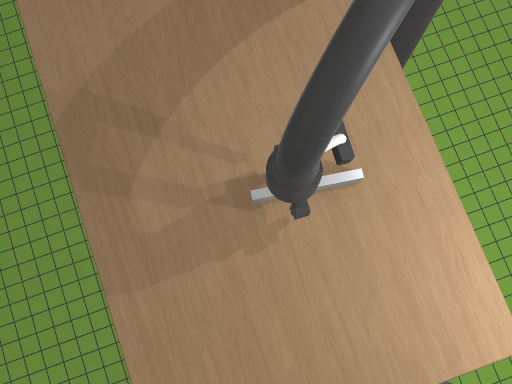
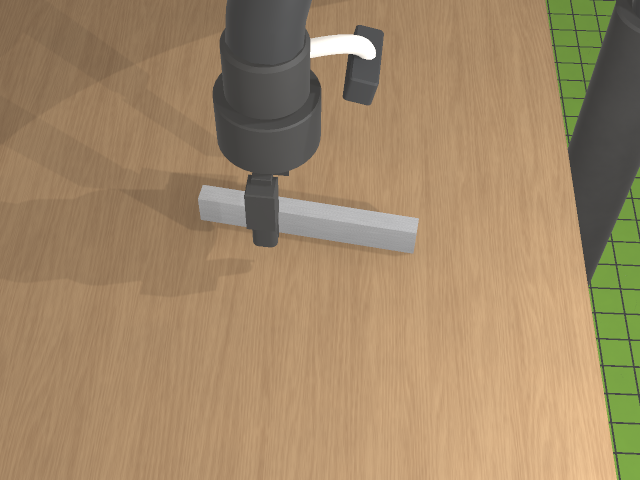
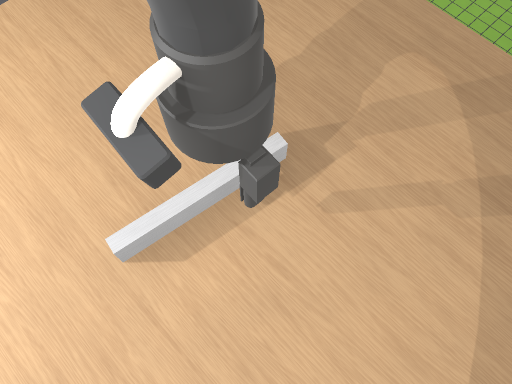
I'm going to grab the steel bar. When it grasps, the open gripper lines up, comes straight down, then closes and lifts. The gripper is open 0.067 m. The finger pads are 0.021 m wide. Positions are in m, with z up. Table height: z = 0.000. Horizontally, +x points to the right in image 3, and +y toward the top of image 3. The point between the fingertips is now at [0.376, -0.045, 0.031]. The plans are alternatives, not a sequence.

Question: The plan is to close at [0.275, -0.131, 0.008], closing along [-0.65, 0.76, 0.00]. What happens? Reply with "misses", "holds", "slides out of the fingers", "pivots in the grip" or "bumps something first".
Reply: pivots in the grip

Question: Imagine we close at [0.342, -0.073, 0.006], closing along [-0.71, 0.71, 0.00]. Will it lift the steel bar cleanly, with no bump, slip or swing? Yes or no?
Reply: Yes

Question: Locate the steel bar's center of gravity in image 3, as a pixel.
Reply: [202, 195]

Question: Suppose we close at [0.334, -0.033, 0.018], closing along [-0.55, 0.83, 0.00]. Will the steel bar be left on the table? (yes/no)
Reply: yes

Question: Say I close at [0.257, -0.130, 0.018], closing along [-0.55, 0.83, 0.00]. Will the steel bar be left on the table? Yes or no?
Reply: Yes

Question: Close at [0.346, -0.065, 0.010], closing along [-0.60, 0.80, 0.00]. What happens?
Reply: It's held firmly, and lifts cleanly.

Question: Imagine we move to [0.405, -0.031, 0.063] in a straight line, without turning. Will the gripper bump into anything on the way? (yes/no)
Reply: no

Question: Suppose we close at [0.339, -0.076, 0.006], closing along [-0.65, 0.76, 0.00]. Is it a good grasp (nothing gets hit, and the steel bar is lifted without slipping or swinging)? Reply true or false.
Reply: true

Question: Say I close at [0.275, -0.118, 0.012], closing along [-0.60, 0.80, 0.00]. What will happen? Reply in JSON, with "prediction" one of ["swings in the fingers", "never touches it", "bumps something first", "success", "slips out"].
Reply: {"prediction": "swings in the fingers"}

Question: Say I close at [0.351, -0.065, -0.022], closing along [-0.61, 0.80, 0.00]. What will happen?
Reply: A finger hits the table on the way in.

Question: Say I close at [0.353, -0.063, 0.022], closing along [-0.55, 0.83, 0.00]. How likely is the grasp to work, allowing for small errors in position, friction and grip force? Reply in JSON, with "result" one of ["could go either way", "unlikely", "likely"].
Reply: {"result": "likely"}
